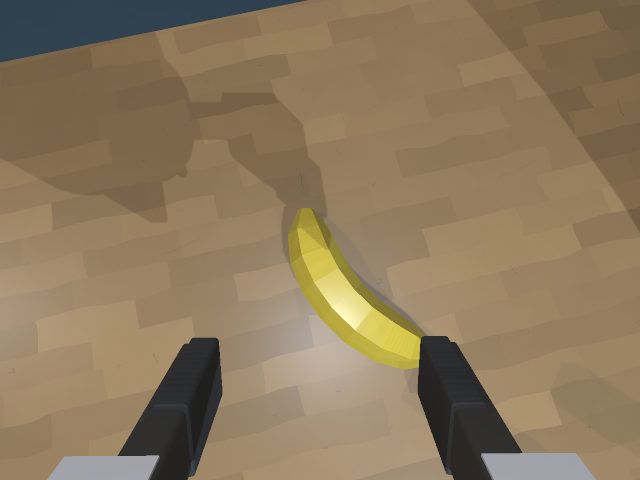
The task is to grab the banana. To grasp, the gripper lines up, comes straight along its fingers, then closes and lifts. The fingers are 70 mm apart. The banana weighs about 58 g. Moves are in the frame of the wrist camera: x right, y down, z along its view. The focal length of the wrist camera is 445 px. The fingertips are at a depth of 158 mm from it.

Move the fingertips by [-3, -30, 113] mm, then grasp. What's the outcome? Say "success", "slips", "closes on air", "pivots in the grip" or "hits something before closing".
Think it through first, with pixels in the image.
Open fingertips: [257, 264] and [372, 263]
Their height above the table: 8 mm
Way in: clear.
The fingers overlap it by 29 mm from their tips.
Width at the pads: 44 mm
Once gripped, the pads press on it about 5° from head-on.
Weight: about 58 g
Center of mass: [348, 296]
The pads can hold that.
Answer: success
